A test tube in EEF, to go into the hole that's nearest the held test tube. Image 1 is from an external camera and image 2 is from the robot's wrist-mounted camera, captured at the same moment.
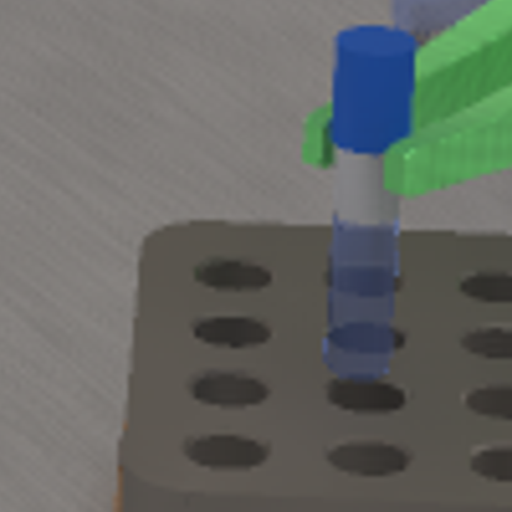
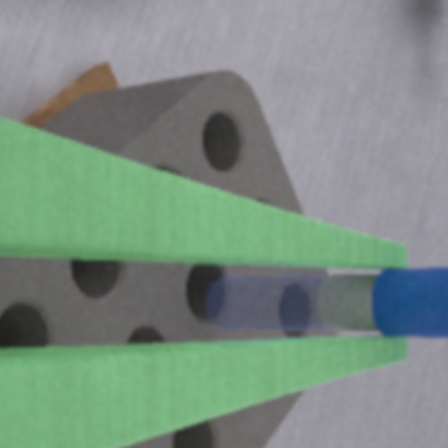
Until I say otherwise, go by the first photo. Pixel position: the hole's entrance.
[367, 393]
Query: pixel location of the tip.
[357, 368]
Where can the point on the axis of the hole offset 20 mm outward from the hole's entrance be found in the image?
[376, 248]
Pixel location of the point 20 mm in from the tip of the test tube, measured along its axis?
[365, 222]
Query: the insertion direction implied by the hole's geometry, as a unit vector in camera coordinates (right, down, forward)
[-0.05, 0.87, 0.50]
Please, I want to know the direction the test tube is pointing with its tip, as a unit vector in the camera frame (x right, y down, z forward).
[-0.05, 0.87, 0.50]
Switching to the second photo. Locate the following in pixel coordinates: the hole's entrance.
[208, 290]
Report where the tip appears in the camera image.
[221, 302]
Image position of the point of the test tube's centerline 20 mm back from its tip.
[324, 302]
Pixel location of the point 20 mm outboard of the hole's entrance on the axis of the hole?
[310, 289]
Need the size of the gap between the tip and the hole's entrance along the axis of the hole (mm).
3
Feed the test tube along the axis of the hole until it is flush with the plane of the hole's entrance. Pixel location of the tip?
[208, 302]
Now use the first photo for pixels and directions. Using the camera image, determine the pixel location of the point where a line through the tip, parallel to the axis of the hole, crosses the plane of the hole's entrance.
[356, 388]
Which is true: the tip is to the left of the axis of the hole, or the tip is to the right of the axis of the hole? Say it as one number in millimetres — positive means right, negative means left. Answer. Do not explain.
-2
